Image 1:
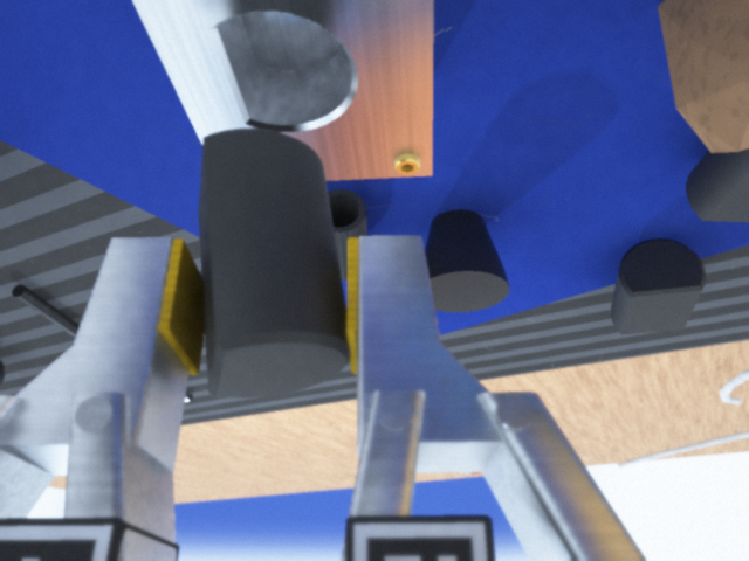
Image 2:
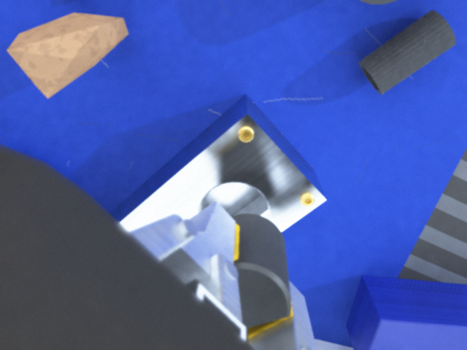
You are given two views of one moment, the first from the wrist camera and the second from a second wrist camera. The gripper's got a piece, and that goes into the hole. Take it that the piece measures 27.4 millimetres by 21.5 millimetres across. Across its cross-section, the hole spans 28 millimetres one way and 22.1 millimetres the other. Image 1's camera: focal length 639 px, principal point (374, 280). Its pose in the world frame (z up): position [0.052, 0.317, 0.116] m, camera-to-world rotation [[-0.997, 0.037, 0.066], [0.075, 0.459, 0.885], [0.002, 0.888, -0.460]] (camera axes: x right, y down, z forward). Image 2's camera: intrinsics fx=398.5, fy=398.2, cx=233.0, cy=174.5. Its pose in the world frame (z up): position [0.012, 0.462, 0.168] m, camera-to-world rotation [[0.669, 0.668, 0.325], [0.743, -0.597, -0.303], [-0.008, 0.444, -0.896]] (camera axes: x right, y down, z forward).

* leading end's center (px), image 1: (246, 174)
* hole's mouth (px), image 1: (277, 78)
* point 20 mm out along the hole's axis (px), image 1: (269, 164)
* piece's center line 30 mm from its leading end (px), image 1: (261, 332)
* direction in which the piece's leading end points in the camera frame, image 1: [-0.16, -0.89, 0.42]
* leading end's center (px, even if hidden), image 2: (248, 246)
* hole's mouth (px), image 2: (234, 214)
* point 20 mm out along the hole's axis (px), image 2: (234, 243)
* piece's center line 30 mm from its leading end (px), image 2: (244, 293)
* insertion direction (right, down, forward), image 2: [0.01, -0.44, 0.90]
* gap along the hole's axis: 19.6 mm
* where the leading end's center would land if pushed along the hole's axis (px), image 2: (247, 217)
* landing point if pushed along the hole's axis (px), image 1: (255, 90)

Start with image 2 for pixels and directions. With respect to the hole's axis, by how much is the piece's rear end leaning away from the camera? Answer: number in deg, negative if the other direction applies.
-9

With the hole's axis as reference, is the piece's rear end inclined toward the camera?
yes

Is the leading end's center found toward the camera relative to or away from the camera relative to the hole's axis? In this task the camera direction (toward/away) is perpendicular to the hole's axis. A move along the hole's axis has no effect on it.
away

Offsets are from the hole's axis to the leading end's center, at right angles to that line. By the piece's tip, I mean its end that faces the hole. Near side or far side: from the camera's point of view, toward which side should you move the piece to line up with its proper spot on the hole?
Near side

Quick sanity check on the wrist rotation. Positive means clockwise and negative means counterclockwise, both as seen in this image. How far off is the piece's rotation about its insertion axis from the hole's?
20°

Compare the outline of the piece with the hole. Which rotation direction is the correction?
Counterclockwise

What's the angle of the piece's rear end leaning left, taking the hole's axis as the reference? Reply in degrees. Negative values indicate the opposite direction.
4

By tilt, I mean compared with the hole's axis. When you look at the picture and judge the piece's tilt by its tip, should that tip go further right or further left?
The tip should go further left.

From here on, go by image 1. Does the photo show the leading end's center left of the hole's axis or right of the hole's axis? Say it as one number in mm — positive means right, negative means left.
-3.8

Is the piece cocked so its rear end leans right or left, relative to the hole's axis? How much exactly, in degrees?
right, 9 degrees

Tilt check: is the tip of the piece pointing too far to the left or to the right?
left
